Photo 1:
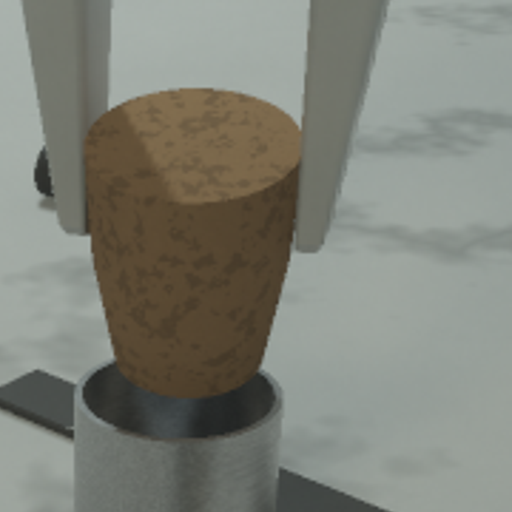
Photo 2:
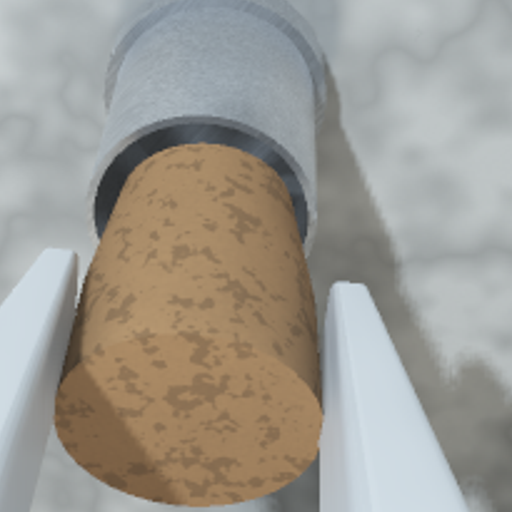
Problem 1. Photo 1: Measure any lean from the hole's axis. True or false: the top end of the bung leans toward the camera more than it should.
True
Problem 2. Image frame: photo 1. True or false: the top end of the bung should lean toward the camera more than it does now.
False
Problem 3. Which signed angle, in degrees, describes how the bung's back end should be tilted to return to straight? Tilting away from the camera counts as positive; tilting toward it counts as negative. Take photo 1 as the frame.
+12°
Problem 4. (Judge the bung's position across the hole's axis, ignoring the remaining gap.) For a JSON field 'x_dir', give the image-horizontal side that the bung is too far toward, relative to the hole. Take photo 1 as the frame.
right
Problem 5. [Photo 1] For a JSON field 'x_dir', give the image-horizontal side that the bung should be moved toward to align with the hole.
left
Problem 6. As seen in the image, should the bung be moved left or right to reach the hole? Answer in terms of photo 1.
Left
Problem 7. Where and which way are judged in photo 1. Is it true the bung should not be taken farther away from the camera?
Yes
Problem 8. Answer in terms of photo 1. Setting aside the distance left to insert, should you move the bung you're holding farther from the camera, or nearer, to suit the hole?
Nearer
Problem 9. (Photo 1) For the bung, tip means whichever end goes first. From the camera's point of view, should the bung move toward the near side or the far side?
Toward the near side.
